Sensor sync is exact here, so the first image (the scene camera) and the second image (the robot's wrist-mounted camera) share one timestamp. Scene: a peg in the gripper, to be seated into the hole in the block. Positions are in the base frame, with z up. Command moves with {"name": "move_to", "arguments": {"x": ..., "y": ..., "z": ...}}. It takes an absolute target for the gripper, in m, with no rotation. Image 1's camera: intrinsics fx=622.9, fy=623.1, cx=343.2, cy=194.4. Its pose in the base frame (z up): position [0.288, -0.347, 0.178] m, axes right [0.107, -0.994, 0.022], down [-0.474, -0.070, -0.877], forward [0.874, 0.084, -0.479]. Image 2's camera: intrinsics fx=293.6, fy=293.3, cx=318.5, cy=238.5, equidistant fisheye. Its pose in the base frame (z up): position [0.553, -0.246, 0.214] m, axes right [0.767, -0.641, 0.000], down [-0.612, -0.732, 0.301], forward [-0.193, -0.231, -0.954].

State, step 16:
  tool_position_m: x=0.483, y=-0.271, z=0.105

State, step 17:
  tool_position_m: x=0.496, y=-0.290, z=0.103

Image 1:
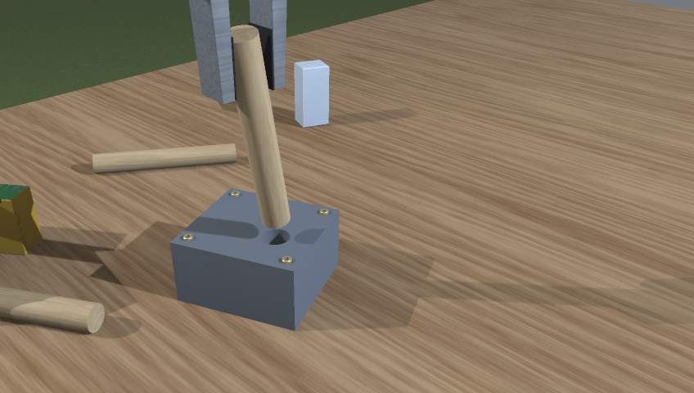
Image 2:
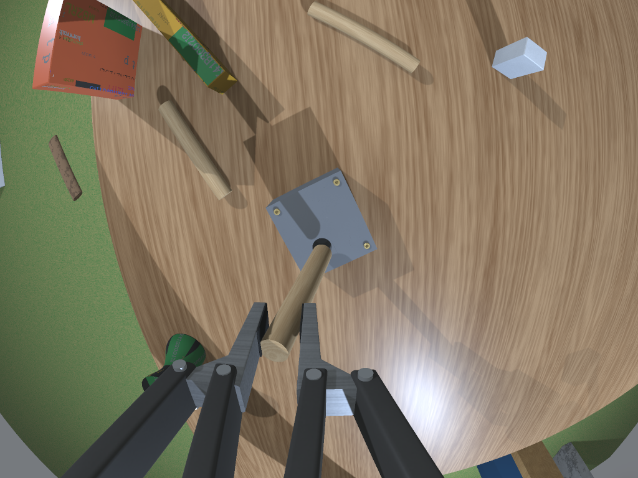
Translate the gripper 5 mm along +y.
{"name": "move_to", "arguments": {"x": 0.496, "y": -0.285, "z": 0.103}}
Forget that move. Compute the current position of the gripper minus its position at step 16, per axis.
x=0.013, y=-0.019, z=-0.002
